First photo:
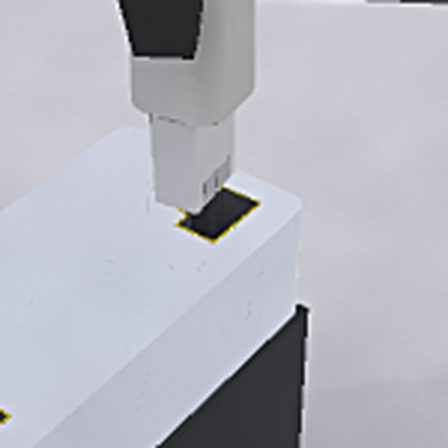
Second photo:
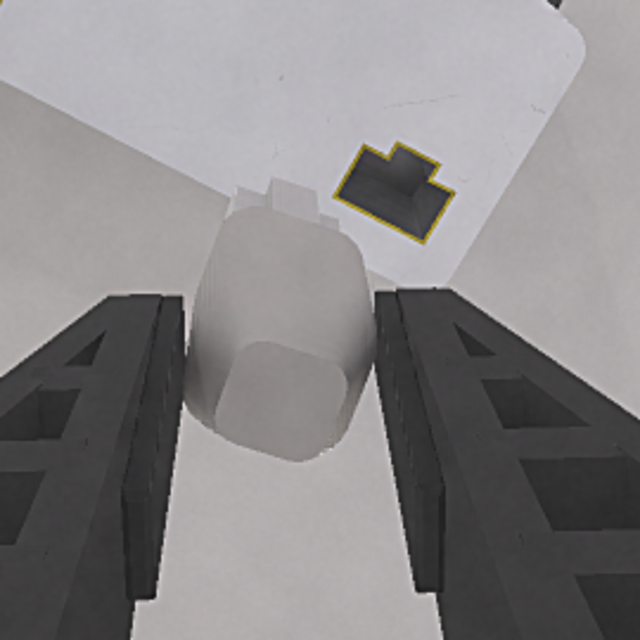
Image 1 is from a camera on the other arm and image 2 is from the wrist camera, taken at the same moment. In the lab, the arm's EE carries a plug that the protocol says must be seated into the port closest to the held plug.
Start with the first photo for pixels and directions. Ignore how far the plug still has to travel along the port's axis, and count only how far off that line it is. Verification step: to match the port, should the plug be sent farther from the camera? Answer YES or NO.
YES
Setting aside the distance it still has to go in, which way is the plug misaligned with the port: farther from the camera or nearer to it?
Nearer
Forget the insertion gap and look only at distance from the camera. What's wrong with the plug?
Too close to the camera.
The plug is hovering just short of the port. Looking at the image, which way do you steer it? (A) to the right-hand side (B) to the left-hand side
A
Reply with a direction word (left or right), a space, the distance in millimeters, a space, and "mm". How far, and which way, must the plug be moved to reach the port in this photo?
right 3.4 mm
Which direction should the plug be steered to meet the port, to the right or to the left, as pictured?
It should be steered to the right.
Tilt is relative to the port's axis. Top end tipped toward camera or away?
away
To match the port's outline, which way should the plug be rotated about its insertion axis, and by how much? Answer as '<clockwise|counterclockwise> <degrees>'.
clockwise 9
